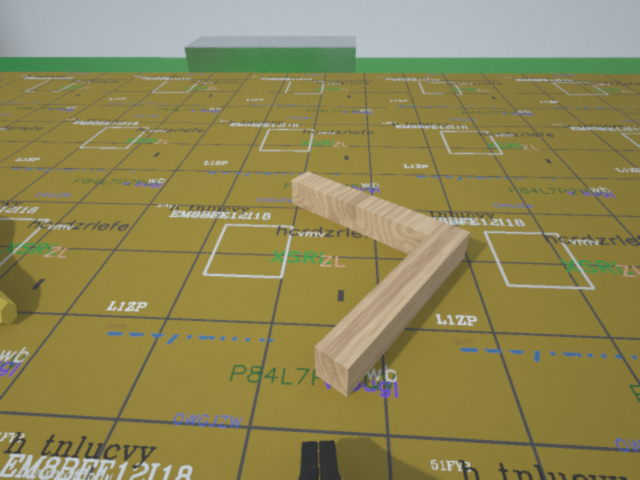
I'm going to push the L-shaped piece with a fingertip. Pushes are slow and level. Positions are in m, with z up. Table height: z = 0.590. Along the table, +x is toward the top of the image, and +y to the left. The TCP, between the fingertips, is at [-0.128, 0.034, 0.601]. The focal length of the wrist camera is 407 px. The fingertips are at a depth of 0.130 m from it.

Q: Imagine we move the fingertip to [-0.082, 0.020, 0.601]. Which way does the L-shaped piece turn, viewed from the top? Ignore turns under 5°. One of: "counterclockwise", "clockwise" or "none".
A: none
